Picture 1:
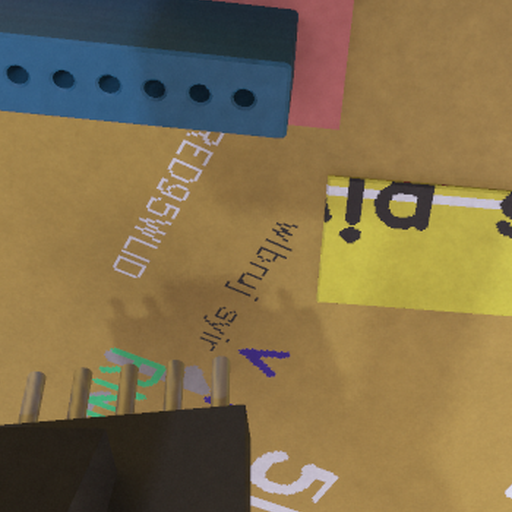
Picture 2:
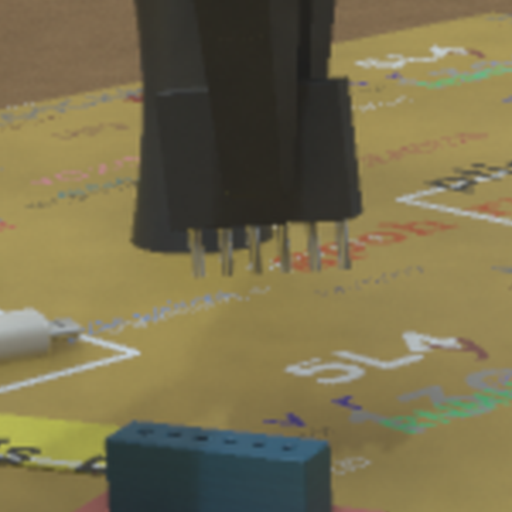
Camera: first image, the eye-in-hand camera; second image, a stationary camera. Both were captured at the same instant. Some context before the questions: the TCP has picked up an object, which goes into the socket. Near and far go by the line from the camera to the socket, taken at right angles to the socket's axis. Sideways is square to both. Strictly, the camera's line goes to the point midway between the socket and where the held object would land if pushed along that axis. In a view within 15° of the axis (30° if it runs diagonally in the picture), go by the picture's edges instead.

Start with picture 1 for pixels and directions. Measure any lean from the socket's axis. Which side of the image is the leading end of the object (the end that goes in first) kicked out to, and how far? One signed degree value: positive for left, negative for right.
6.2°
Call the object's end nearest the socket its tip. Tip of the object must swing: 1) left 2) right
2
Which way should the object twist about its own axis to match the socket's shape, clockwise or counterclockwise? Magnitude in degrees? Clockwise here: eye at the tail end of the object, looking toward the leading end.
7.7 deg clockwise
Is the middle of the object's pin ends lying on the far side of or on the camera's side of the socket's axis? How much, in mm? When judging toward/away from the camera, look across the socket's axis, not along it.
22.9 mm to the far side
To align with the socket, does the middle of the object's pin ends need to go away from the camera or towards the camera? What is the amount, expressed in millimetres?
22.9 mm towards
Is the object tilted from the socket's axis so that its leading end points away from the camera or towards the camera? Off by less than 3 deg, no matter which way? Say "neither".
neither
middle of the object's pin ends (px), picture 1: x=106, y=371
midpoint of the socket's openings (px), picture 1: x=131, y=87
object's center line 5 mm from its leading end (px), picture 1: x=101, y=407
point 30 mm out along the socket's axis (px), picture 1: x=67, y=261
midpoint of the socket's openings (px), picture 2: x=216, y=439
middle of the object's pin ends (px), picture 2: x=272, y=272
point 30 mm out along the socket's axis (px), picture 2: x=207, y=256
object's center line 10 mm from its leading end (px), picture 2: x=265, y=213
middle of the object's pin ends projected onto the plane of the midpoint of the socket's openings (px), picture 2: x=277, y=396
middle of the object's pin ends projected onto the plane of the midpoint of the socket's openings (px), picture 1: x=141, y=248
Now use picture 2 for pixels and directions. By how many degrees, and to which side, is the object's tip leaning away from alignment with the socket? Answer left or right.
3.8 degrees, right
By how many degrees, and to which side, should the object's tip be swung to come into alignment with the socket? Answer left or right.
3.8 degrees, left
